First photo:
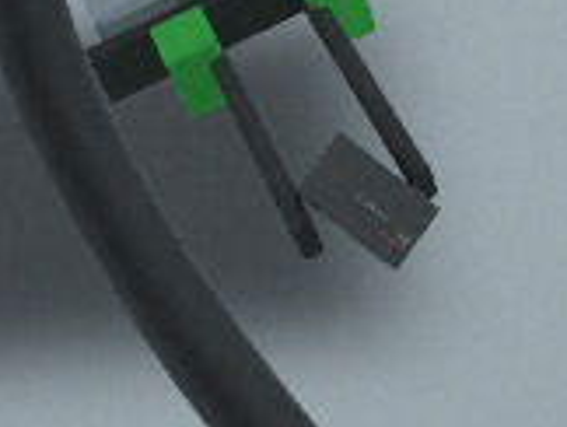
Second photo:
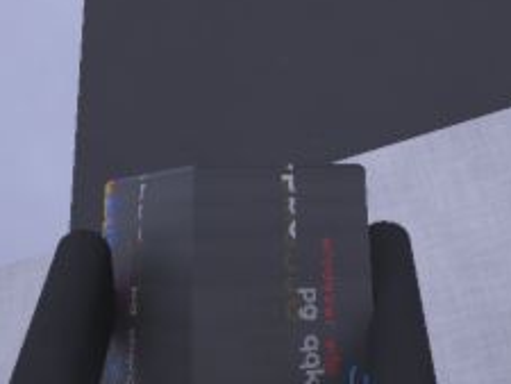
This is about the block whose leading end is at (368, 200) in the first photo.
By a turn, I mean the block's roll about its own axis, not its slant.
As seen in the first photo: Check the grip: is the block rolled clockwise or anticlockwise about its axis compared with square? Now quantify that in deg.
27 degrees anticlockwise
